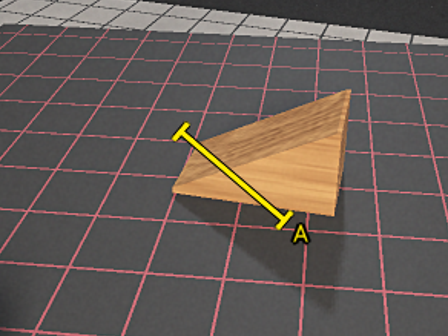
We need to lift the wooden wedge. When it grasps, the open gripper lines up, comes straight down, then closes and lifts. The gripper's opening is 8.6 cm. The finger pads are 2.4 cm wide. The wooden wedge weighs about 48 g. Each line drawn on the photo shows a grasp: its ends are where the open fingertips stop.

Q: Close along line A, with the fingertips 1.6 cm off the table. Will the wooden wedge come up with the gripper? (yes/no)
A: no
